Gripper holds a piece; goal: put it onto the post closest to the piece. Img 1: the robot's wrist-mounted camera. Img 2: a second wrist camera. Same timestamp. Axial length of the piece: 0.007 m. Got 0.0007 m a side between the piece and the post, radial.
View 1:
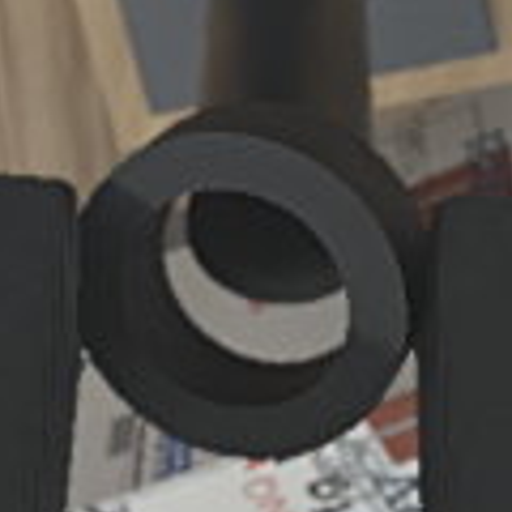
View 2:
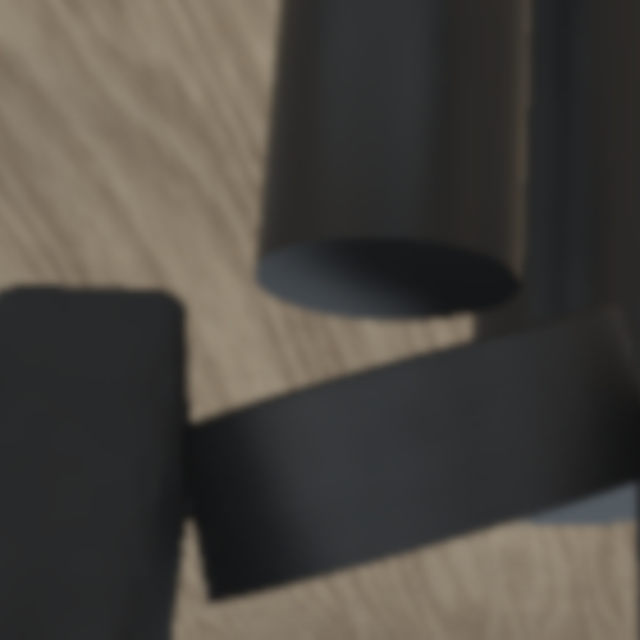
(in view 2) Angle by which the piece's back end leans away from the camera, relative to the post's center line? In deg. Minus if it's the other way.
+14

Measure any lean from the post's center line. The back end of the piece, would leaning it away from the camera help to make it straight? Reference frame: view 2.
No

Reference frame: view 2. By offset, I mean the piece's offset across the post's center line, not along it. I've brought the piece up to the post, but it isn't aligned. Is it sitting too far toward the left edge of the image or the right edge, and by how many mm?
The right edge, 0.8 mm

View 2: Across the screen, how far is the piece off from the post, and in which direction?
0.8 mm to the right

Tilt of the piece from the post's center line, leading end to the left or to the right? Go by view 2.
Left

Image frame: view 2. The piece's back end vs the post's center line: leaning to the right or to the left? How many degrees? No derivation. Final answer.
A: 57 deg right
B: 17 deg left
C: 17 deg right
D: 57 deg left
C
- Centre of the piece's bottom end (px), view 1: (269, 259)
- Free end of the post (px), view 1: (283, 227)
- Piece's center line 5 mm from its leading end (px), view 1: (244, 288)
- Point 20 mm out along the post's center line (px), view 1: (279, 434)
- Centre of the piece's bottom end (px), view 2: (399, 366)
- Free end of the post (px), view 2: (387, 281)
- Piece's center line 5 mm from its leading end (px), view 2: (425, 484)
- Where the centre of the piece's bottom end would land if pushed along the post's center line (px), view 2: (404, 282)
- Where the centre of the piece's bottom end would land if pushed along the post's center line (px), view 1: (270, 225)

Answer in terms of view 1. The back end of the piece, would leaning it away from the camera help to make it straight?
Yes

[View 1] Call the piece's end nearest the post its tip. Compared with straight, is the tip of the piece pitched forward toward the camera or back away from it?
The tip is pitched back away from the camera.

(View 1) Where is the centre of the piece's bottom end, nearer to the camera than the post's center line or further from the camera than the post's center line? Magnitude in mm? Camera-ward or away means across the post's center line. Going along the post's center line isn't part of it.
Nearer, 0.1 mm

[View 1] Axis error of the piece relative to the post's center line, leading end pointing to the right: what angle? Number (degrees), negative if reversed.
+16

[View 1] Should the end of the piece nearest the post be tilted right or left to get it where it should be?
left
